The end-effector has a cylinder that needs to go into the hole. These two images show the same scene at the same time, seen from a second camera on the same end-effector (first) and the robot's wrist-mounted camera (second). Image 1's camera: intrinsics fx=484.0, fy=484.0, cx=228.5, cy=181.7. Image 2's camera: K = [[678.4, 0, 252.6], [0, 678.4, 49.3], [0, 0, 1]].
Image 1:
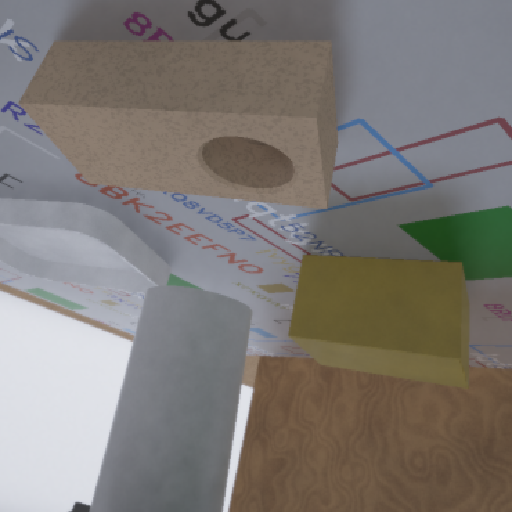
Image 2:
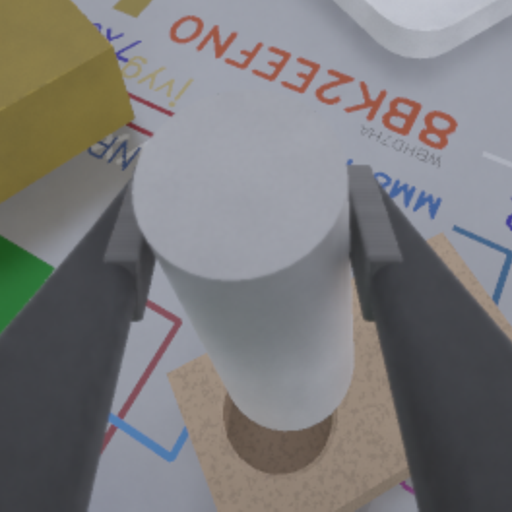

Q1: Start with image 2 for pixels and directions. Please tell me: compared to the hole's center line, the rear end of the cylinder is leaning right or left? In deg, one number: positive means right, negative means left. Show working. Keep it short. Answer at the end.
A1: Tip at [286, 356]
50 mm back along its center line: [261, 260]
If it were straight, that would be at [283, 260]
The difference has a component of 21.9 px left
At about 6.02 px/mm, that's 21.9 / 6.02 = 3.6 mm
Its rear end leans asin(3.6 / 50) = 4° that way, so its tip points right
Answer: -4
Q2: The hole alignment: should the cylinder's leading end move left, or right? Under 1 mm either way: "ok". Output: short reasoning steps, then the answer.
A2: Tip at [286, 356], hole at [277, 409]
Gap along the axis ≈ 45.6 mm
Pushed straight in, it lands at [288, 410]
Its miss has a component of 11.2 px right
Scale that way ≈ 3.68 px/mm
Offset = 11.2 / 3.68 = 3.0 mm
Answer: left
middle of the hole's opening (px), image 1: [246, 167]
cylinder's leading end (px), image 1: [198, 303]
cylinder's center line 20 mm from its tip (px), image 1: [183, 381]
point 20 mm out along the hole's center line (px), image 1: [231, 223]
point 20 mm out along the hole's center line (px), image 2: [275, 388]
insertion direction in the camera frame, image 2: [0.05, 0.66, 0.75]
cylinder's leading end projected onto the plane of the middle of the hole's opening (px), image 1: [237, 164]
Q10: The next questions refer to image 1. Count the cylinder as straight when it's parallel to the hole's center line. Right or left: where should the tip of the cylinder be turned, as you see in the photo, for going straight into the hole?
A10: right
